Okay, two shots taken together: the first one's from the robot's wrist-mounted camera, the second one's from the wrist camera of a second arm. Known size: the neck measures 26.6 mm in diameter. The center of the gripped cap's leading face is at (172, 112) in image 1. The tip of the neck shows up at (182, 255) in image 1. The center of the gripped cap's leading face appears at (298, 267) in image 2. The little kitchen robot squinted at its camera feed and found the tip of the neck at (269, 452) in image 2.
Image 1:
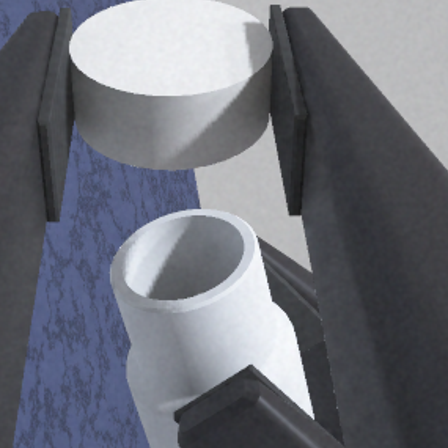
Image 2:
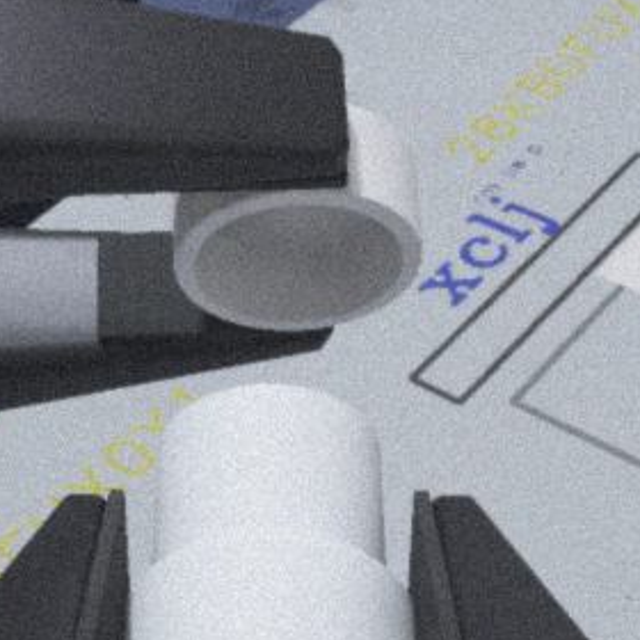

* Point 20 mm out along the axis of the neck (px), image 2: (269, 328)
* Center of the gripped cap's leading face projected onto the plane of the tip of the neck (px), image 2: (300, 431)

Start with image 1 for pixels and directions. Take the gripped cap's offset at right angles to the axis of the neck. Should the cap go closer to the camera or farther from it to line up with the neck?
Closer
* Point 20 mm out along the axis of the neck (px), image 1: (156, 162)
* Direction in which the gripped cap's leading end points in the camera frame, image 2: [0.04, 0.94, -0.35]
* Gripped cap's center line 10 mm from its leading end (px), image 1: (171, 60)
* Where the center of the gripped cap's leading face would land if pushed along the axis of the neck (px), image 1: (206, 237)

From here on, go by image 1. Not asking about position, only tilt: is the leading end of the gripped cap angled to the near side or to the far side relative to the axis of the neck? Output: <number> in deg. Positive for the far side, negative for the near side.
4

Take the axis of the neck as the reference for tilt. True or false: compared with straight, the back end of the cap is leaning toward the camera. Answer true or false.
true
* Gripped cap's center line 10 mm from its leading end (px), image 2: (295, 201)

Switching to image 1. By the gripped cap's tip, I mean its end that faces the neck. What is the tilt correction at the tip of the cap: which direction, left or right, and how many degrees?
Right, 12°

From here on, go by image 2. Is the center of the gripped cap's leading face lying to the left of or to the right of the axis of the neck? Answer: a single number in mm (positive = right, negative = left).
3.7
